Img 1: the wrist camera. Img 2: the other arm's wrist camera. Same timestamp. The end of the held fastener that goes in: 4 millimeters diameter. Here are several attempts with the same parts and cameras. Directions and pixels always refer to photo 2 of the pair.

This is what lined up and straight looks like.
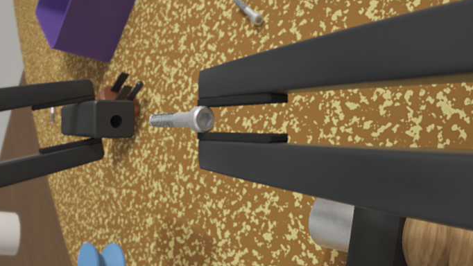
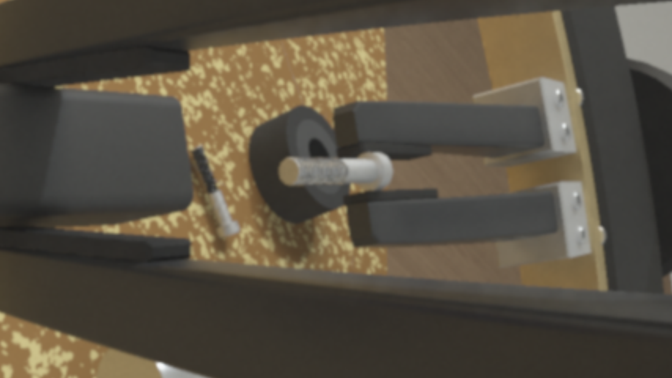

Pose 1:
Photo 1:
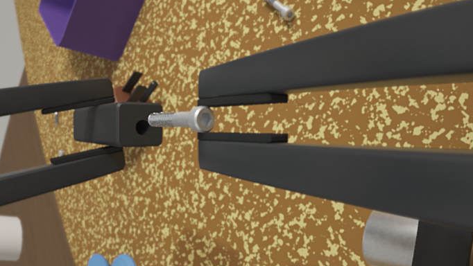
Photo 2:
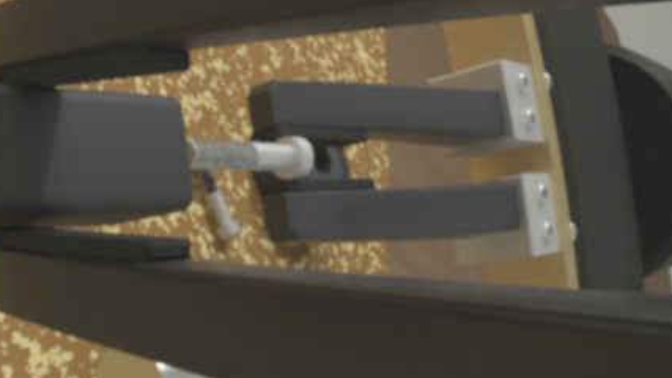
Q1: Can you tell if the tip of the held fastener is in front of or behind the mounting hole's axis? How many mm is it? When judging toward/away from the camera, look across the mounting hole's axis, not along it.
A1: 0.3 mm behind
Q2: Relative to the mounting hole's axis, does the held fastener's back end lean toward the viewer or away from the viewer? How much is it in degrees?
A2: 1° away
